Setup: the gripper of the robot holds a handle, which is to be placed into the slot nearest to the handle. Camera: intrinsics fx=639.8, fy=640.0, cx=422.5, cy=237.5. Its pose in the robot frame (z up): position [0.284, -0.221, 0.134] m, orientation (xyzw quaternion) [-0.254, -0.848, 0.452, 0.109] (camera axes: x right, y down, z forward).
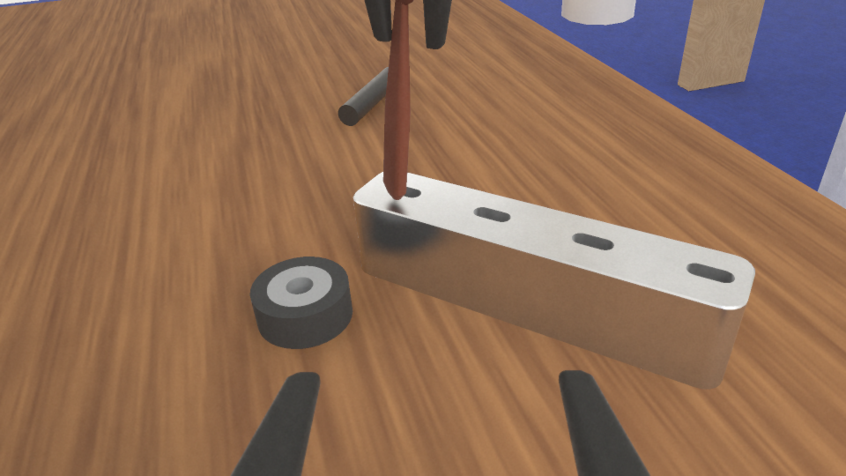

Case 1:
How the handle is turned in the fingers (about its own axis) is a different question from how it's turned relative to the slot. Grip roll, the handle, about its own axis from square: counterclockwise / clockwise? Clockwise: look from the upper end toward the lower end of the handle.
Clockwise

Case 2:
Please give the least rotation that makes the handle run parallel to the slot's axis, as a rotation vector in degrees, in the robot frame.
[6, 3, 0]

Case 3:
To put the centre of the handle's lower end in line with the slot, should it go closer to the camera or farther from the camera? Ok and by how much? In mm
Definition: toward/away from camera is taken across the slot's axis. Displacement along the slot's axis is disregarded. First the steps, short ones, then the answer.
Lower end at (394, 194), slot at (404, 191)
Gap along the axis ≈ 2.5 mm
Pushed straight in, it lands at (394, 199)
Its miss has a component of 7.9 px closer to the camera
Scale that way ≈ 1.25 px/mm
Offset = 7.9 / 1.25 = 6.3 mm
Final answer: 6.3 mm farther

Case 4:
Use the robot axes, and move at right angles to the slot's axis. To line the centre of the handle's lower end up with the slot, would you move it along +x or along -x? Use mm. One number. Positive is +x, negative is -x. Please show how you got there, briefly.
Move right ≈ 4.3 mm, along [-0.88, 0.47, 0.00]
Move farther from the camera ≈ 6.3 mm, along [-0.47, -0.88, 0.00]
x: 4.3 × -0.88 + 6.3 × -0.47 = -6.7 mm
Final answer: -6.7

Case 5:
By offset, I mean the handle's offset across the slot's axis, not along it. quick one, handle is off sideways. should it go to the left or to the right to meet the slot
to the right

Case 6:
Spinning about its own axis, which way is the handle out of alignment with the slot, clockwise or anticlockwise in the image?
It's out clockwise.

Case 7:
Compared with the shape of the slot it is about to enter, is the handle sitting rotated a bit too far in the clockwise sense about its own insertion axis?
Yes

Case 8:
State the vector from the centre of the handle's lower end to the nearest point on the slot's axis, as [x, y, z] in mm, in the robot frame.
[-6.7, -3.6, 0.0]

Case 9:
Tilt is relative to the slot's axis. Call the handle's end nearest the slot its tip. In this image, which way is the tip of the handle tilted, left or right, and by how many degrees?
Left, 6 degrees

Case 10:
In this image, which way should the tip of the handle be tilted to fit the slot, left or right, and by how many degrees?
Right, 6 degrees

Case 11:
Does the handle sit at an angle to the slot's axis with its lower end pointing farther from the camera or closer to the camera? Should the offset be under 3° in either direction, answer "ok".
Farther

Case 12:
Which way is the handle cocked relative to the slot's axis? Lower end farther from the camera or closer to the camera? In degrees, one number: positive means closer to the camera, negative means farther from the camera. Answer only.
-4

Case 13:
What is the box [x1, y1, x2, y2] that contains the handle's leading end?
[387, 189, 401, 200]

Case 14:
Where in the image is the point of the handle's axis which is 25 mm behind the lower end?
(396, 140)

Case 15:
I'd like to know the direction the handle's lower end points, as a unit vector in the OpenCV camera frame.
[-0.06, 0.78, 0.62]
